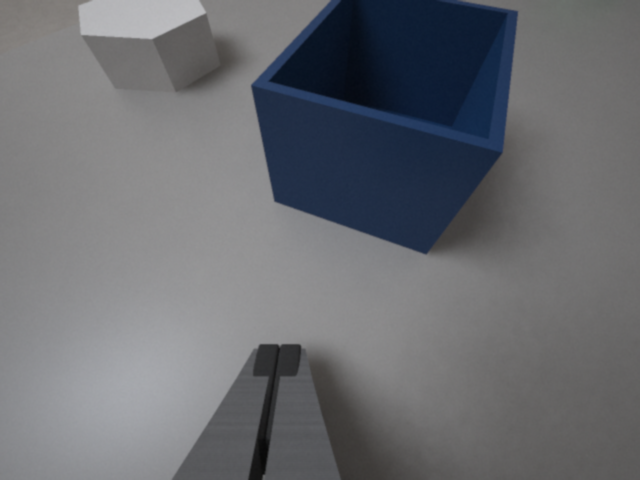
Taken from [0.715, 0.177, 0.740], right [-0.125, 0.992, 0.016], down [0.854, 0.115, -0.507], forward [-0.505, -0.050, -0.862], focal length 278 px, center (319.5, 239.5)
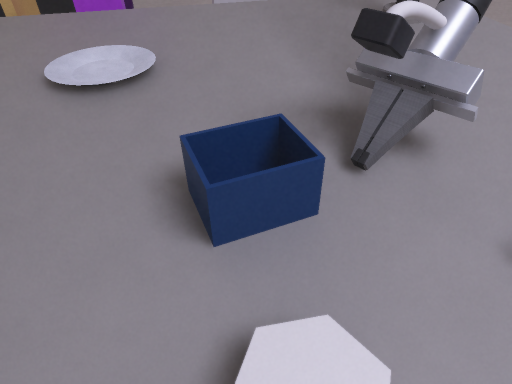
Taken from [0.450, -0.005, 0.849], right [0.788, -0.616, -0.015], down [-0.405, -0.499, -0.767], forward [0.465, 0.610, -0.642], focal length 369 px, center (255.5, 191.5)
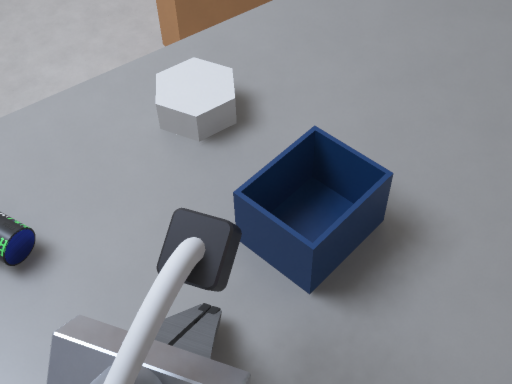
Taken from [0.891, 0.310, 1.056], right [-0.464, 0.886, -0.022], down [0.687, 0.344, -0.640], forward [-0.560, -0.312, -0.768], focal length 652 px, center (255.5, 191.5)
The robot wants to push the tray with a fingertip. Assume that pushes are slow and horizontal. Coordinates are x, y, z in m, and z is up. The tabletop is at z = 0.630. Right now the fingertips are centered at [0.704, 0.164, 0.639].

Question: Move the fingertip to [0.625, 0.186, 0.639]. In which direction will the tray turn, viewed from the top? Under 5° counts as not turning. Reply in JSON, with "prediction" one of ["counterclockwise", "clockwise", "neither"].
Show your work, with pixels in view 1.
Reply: The push goes from [281, 360] to [358, 188].
In view 1, it goes mostly up.
The center of mass is at [384, 123]. Projected to the push's height, it's at [377, 149].
The push's line passes through the center of mass.
Pushing up, through the center of mass, slides it with almost no turn.
Answer: {"prediction": "neither"}
